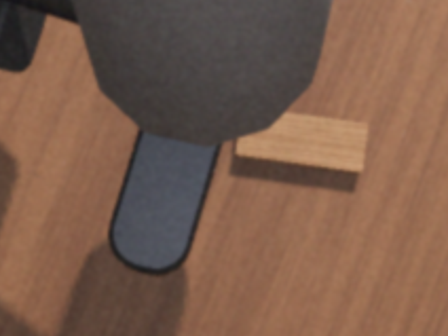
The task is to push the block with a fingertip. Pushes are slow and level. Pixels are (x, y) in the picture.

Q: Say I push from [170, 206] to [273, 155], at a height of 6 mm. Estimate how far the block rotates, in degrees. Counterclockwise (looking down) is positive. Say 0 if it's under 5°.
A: -12
